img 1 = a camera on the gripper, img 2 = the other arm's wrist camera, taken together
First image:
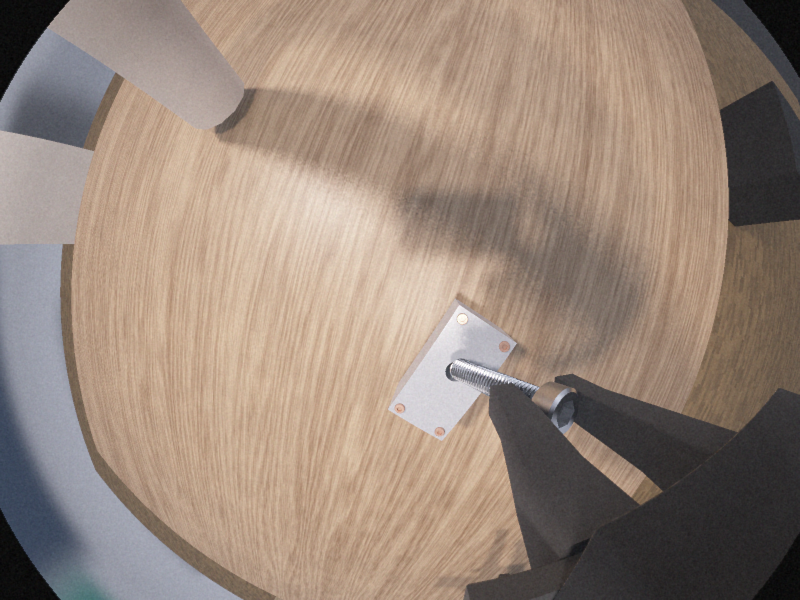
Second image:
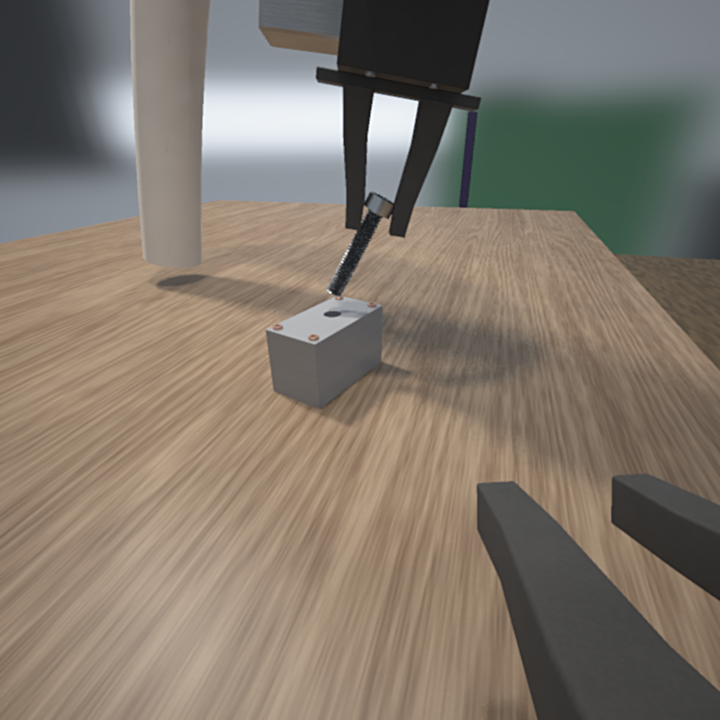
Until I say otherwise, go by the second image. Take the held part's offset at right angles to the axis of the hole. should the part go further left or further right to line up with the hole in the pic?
further left
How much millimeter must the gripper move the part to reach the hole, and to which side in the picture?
1.4 mm to the left
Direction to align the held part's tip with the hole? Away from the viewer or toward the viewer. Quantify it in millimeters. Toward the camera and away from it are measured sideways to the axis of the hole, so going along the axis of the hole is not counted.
6.3 mm toward
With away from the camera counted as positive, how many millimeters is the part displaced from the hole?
6.3 mm
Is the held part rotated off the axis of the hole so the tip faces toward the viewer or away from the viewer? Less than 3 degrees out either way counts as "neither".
neither
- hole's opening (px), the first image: (455, 371)
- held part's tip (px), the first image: (458, 368)
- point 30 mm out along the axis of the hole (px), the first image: (458, 392)
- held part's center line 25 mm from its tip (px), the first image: (487, 381)
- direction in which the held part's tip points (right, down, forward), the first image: [-0.37, -0.05, 0.93]
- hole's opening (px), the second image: (332, 314)
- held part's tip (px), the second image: (333, 293)
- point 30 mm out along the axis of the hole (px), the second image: (330, 271)
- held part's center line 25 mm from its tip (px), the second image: (350, 261)
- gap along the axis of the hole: 12.8 mm
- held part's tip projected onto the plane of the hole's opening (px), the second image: (334, 310)
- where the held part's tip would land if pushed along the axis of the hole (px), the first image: (457, 361)
